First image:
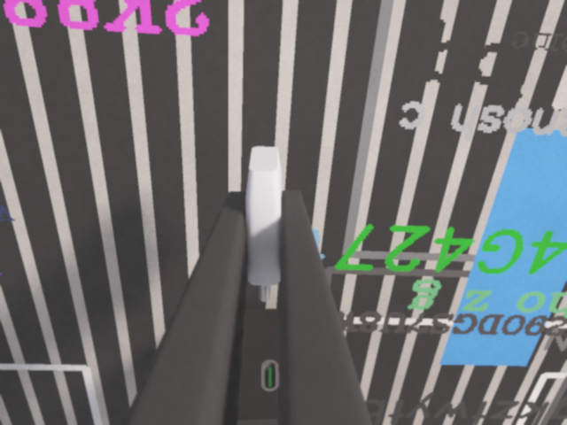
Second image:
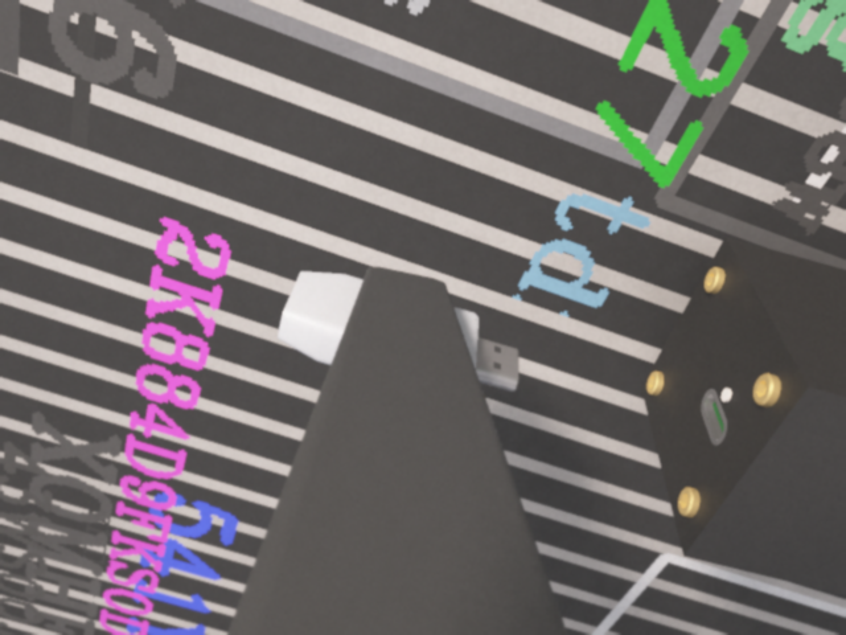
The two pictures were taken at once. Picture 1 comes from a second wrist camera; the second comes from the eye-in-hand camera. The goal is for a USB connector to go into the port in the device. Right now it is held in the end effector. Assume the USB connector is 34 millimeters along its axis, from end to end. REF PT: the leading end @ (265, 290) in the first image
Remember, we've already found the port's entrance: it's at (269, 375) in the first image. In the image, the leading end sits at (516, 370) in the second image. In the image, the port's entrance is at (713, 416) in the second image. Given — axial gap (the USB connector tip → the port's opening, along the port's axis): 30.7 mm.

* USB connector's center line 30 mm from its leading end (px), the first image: (264, 174)
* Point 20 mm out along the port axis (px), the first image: (266, 320)
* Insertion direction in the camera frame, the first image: [0.03, 0.85, 0.53]
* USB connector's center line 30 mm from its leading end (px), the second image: (314, 311)
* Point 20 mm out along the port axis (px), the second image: (585, 383)
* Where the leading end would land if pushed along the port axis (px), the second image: (716, 421)
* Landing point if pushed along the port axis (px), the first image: (270, 379)
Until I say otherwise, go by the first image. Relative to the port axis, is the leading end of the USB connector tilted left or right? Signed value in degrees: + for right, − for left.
-2
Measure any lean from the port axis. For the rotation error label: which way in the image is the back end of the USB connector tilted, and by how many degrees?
Right, 2°
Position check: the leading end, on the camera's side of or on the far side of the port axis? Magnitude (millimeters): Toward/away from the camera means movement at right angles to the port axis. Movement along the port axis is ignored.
Camera's side, 1.3 mm
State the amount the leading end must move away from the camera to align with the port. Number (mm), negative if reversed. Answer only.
1.3
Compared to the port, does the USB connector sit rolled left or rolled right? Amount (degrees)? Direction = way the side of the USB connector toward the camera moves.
Left, 2°
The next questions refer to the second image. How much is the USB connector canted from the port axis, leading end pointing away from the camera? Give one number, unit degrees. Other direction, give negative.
1
